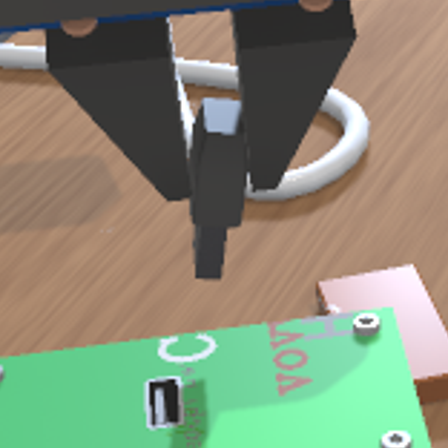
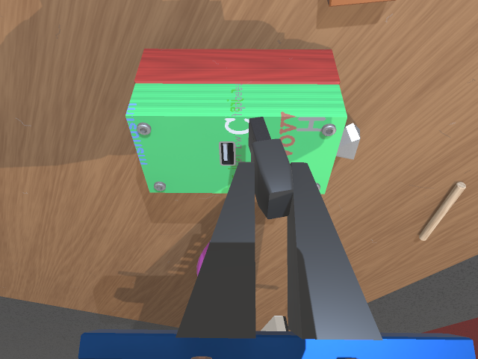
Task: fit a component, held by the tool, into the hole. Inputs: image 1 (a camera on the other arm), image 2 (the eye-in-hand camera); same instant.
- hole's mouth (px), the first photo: (164, 402)
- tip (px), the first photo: (206, 261)
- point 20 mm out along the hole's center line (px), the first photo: (147, 305)
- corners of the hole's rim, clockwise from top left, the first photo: (148, 382), (176, 378), (180, 422), (151, 426)
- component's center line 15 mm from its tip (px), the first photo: (215, 189)
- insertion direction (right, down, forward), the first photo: [0.03, 0.82, 0.57]
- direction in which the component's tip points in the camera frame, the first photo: [-0.18, 0.83, 0.52]
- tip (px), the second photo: (255, 131)
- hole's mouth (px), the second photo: (227, 153)
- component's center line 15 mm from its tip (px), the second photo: (266, 166)
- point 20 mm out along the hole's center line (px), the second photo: (225, 195)
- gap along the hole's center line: 11.8 mm
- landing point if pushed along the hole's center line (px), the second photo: (254, 106)
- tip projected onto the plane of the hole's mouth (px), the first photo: (214, 316)
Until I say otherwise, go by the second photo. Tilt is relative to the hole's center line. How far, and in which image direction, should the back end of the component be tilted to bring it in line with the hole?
12.2° to the left
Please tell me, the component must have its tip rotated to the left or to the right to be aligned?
To the right.
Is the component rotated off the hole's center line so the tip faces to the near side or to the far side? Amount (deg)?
far side, 0.3°
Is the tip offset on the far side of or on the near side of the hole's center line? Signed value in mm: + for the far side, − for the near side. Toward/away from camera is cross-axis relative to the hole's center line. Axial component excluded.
-23.6
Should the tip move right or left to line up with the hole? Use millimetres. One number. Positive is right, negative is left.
-9.6
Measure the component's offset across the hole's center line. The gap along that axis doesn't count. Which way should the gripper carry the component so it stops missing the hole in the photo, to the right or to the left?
It should carry it to the left.
